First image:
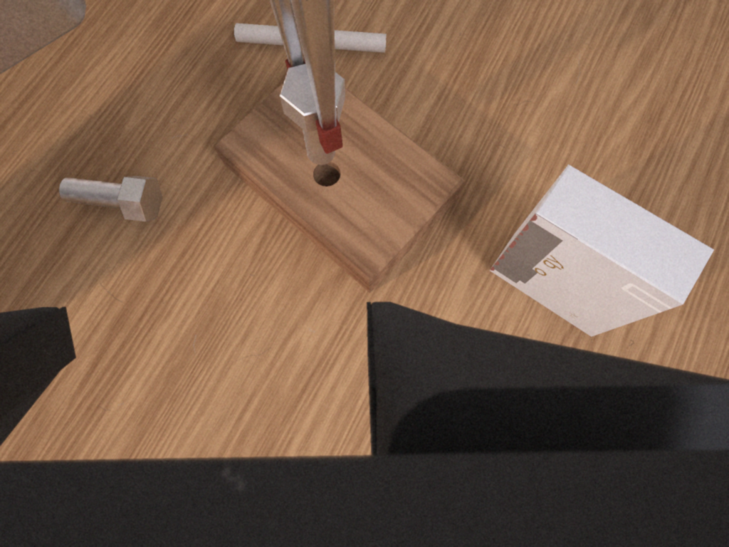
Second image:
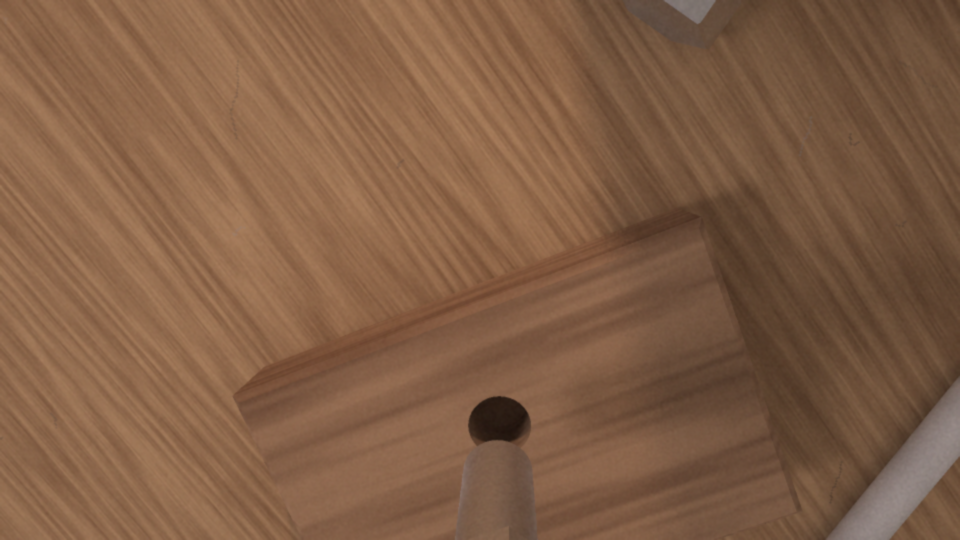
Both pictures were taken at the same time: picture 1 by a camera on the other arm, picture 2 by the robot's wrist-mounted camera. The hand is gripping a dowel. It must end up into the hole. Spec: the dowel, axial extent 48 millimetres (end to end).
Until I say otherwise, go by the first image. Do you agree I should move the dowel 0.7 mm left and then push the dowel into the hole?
No. That move goes the wrong way. Tilt the dowel's tail end 2.2° left, pivoting on its tip. Shift the dowel 0.7 mm right. Then guide it straight in.
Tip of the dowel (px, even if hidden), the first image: (321, 153)
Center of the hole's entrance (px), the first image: (326, 173)
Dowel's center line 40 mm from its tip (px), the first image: (314, 100)
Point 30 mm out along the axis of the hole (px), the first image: (320, 142)
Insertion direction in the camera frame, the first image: [0.03, 0.27, 0.96]
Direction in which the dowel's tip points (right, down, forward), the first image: [-0.01, 0.29, 0.96]
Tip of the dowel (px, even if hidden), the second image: (497, 468)
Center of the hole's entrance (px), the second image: (499, 426)
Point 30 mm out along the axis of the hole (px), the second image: (498, 495)
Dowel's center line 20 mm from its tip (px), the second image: (496, 532)
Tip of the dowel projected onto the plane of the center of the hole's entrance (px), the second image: (498, 422)
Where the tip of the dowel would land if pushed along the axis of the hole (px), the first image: (325, 174)
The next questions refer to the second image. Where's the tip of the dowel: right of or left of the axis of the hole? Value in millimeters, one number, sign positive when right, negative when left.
-0.2
